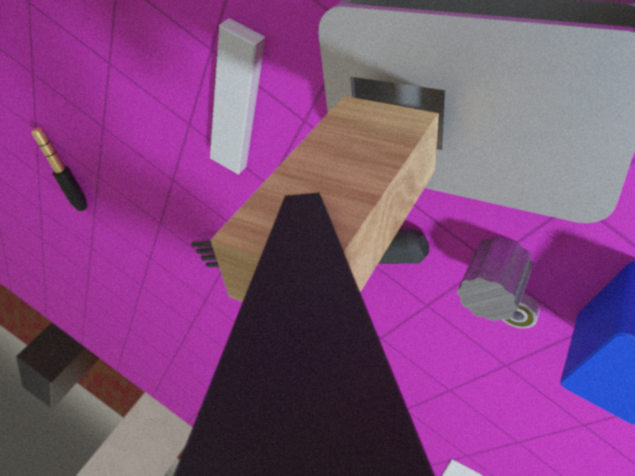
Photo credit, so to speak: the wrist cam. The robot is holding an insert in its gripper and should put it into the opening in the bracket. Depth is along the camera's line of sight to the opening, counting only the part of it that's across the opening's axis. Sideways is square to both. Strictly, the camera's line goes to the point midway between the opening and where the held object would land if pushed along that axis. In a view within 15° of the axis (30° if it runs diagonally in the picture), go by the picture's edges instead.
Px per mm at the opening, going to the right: 3.1
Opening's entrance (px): (396, 113)
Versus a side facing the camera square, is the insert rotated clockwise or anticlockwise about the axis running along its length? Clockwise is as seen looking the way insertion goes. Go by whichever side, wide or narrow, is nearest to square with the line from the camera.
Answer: Anticlockwise
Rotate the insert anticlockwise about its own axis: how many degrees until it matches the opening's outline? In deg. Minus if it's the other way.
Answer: 1
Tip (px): (389, 133)
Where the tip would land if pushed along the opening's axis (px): (399, 120)
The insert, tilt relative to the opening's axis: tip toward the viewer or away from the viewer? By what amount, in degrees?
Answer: 0 deg
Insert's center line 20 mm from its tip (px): (362, 169)
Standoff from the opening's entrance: 8 mm
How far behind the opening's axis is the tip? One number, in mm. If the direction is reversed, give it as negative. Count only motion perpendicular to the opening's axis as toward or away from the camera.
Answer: 1
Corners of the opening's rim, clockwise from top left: (350, 76), (445, 90), (442, 150), (354, 133)
